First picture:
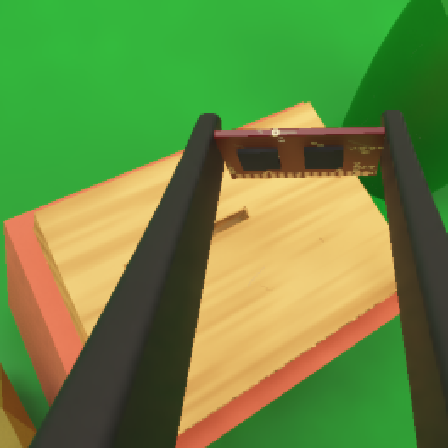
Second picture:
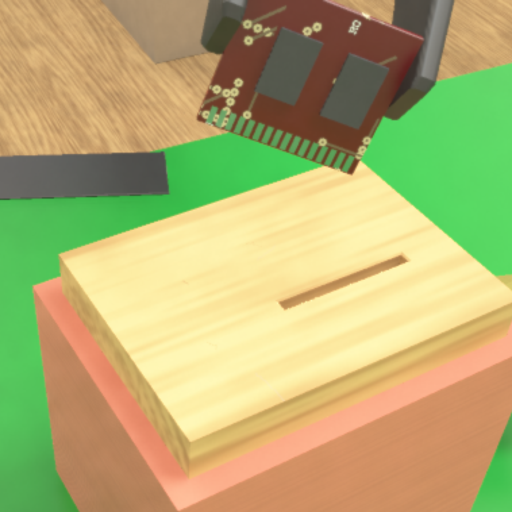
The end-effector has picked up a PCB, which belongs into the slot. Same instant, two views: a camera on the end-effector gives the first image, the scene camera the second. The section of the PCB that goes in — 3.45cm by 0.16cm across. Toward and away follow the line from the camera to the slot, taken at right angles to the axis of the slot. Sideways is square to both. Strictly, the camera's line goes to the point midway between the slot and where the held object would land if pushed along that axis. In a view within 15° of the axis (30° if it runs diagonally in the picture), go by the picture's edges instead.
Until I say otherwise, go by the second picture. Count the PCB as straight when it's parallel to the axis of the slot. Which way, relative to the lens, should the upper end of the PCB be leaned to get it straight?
Toward the lens
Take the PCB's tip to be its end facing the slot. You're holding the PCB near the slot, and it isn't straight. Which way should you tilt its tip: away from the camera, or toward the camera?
away
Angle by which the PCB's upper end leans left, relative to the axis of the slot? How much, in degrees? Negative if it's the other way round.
-17
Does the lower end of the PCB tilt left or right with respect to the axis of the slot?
left
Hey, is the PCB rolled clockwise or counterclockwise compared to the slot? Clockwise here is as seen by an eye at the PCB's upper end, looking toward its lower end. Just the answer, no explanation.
clockwise
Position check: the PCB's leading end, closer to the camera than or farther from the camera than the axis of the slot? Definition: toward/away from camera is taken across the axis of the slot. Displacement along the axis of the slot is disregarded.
closer
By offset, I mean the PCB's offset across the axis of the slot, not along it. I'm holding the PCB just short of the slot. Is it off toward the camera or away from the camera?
It's off toward the camera.
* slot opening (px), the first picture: (190,239)
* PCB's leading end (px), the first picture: (304,174)
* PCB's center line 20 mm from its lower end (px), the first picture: (301,147)
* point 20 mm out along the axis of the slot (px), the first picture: (205,211)
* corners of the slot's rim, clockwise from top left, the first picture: (125,265), (244,208), (249,216), (130,275)
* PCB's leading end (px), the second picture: (275,147)
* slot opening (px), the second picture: (345,280)
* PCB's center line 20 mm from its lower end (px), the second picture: (317,56)
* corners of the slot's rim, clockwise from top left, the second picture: (277,300), (401,253), (409,260), (285,308)
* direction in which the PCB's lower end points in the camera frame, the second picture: [-0.36, 0.76, 0.54]
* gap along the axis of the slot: 39 mm
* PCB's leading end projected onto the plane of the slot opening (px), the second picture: (260,287)
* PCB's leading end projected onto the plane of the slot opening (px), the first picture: (262,233)
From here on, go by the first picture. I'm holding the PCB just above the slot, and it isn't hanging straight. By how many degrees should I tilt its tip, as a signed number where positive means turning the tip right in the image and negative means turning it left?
-12°
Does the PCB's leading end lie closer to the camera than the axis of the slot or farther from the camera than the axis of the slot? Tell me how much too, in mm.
12 mm farther
